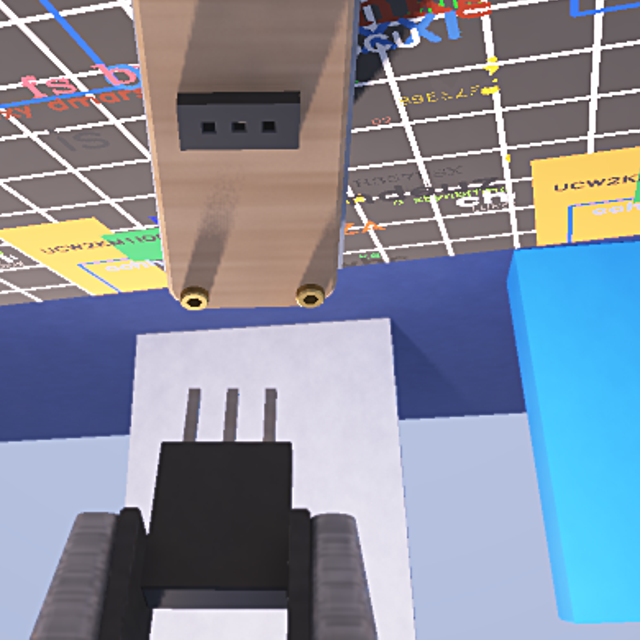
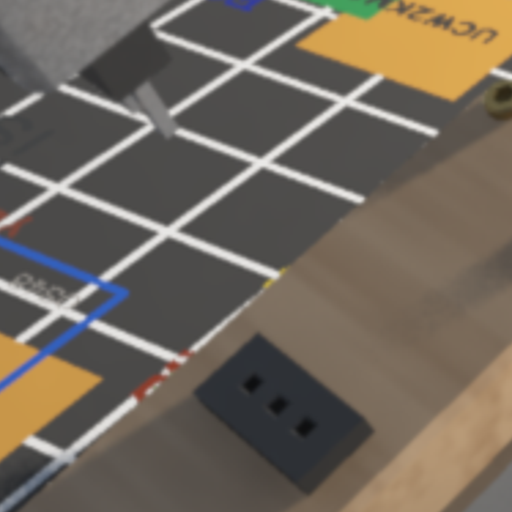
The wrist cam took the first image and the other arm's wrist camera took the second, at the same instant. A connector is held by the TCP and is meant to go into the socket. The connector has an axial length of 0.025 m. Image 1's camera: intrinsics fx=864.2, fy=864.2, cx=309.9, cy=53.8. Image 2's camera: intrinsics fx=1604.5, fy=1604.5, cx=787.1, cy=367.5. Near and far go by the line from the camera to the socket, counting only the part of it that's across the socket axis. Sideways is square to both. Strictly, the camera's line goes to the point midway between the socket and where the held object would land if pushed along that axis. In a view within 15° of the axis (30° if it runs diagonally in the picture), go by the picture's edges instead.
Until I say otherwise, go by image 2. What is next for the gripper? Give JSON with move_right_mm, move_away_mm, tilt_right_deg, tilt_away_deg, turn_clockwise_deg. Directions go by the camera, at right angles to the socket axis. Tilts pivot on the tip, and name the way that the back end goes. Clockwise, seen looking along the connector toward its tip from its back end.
{"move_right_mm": -7.5, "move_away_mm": -1.2, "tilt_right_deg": -2, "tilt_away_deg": 3, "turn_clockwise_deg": 1}
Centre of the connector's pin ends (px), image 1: (233, 391)
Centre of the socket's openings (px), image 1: (239, 127)
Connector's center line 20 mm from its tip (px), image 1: (220, 552)
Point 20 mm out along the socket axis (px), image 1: (236, 216)
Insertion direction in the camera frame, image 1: [-0.04, -0.61, 0.79]
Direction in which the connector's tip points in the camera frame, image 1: [0.00, -0.62, 0.78]
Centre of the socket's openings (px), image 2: (276, 404)
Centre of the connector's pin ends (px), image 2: (135, 106)
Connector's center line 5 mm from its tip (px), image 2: (110, 70)
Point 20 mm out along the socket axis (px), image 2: (194, 306)
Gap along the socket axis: 44 mm
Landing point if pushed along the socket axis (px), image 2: (326, 359)
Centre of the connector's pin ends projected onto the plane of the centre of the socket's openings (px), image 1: (240, 160)
